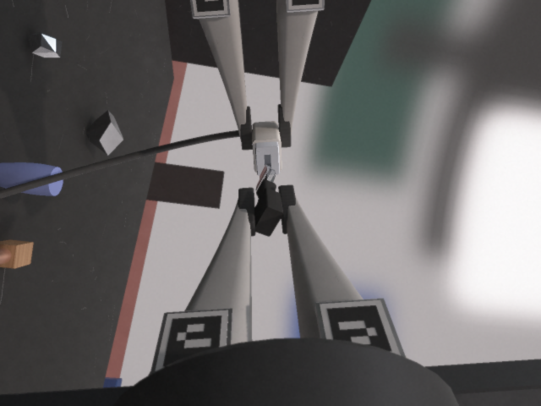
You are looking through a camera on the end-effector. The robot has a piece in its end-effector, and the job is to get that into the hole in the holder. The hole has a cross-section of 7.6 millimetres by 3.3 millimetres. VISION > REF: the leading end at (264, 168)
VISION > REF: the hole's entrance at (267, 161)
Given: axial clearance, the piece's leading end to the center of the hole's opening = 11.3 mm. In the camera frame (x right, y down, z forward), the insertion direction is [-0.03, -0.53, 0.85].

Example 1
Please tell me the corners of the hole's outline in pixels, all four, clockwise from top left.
(264, 154), (270, 154), (271, 167), (264, 168)
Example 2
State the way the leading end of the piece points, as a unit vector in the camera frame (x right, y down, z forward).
[-0.03, -0.53, 0.85]
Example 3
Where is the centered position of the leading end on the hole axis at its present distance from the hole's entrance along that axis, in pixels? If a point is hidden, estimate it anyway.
(268, 171)
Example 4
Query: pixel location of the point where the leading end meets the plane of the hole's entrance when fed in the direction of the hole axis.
(264, 158)
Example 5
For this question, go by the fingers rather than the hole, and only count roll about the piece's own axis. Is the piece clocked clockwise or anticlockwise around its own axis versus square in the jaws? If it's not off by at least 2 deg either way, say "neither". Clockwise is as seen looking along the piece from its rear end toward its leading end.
Clockwise
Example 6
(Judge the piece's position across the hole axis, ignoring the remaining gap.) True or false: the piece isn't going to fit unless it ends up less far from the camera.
False
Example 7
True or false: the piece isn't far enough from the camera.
True
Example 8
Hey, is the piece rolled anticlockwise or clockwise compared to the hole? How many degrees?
Clockwise, 29 deg
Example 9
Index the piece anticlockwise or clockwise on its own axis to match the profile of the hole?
Anticlockwise
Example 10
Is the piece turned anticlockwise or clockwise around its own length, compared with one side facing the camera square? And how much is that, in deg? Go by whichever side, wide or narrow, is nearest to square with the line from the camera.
Clockwise, 29 deg
